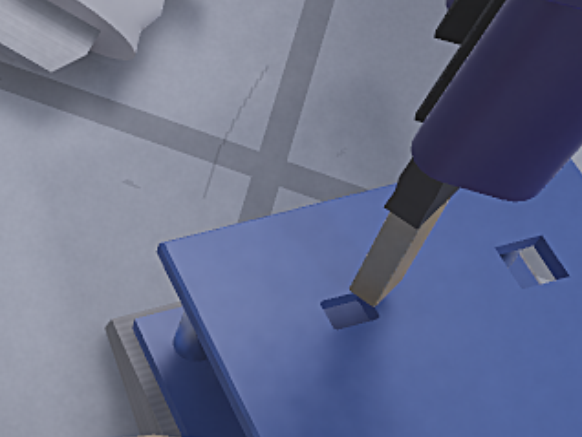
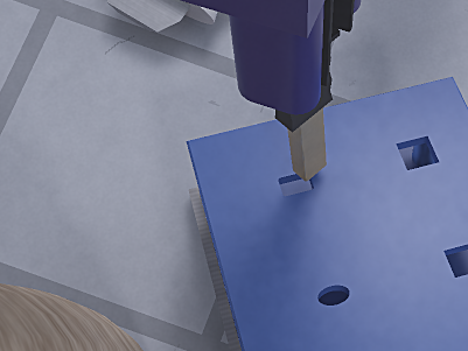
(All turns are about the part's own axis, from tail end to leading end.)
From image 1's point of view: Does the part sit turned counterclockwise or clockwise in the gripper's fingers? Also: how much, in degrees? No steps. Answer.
clockwise, 26°
